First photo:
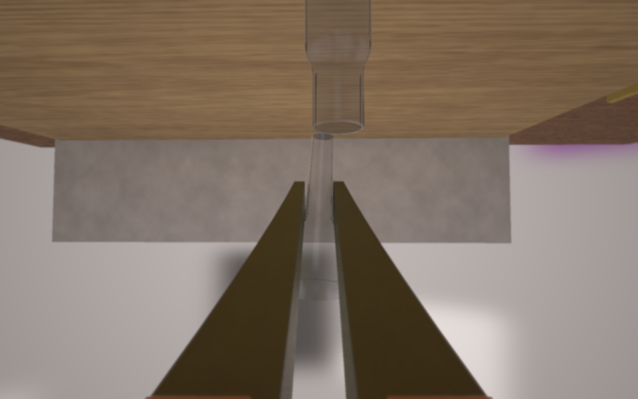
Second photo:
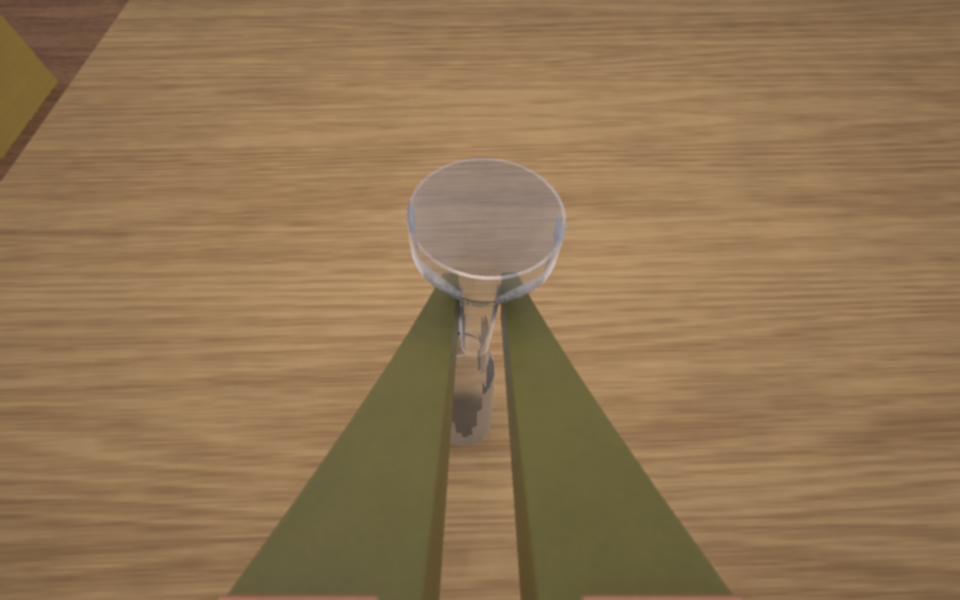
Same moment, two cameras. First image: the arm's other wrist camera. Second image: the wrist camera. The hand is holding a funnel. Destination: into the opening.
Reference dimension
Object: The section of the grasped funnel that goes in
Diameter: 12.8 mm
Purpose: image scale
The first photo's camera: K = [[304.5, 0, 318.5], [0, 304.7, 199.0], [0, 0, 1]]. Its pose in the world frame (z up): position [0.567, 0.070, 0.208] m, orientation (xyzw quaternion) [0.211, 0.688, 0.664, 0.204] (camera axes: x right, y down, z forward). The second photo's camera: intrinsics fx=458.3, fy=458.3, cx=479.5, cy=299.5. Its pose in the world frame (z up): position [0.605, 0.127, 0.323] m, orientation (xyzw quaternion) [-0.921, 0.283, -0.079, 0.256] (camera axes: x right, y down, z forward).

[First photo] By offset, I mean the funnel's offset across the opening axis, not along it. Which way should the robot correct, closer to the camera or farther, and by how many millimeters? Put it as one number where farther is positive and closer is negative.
+10.3 mm
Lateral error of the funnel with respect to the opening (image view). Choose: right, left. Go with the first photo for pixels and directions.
Left
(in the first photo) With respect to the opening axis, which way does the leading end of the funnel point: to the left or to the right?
right
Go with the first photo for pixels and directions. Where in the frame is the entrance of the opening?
(338, 128)
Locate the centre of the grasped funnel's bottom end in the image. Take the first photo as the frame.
(323, 136)
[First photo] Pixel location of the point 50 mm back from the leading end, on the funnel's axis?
(317, 245)
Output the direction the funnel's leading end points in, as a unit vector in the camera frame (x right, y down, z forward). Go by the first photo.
[0.05, -1.00, 0.03]
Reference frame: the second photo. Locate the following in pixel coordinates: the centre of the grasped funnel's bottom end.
(474, 344)
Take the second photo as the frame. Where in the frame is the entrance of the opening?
(455, 327)
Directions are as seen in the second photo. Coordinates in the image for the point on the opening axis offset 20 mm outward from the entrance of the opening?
(452, 300)
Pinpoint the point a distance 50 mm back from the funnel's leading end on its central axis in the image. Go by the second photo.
(482, 262)
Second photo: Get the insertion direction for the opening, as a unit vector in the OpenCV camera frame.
[0.00, 0.52, 0.86]
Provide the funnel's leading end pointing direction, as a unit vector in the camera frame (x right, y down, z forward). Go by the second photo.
[-0.05, 0.52, 0.85]
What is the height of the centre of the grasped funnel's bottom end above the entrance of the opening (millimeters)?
6.4 mm
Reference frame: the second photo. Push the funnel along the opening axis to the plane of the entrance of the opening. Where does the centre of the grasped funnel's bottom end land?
(474, 351)
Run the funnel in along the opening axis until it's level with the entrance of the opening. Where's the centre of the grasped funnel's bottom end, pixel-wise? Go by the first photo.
(323, 122)
